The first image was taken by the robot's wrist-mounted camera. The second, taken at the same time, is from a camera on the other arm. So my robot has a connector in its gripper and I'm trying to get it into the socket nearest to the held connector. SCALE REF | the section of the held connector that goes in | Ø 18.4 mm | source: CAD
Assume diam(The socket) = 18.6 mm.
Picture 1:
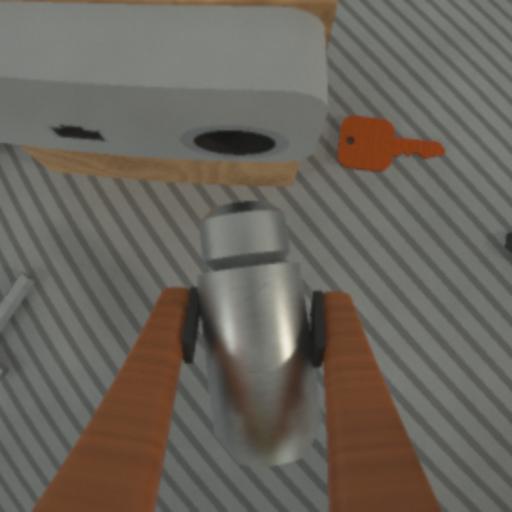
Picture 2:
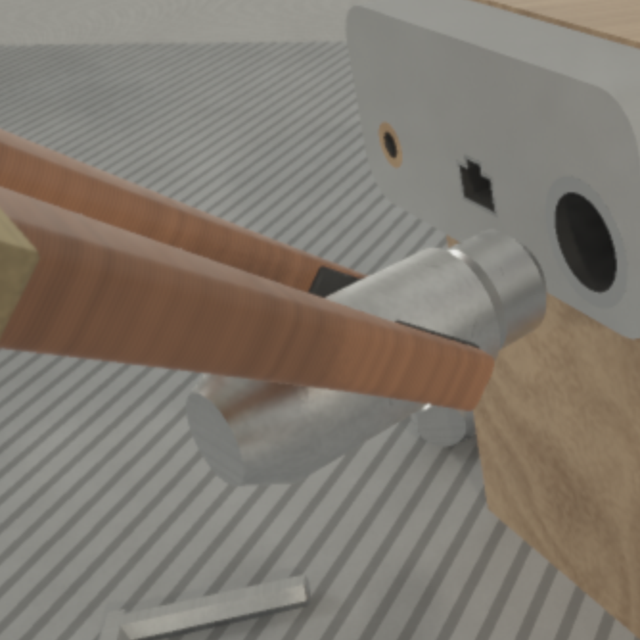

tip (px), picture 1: [240, 207]
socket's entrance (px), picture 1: [234, 143]
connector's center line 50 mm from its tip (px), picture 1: [269, 433]
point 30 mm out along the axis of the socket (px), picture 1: [227, 276]
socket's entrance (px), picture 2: [585, 242]
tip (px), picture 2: [519, 274]
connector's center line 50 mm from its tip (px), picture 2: [250, 420]
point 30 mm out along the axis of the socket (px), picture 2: [432, 303]
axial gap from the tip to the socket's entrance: 14.7 mm
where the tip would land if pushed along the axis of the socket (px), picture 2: [591, 245]
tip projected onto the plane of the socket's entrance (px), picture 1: [243, 143]
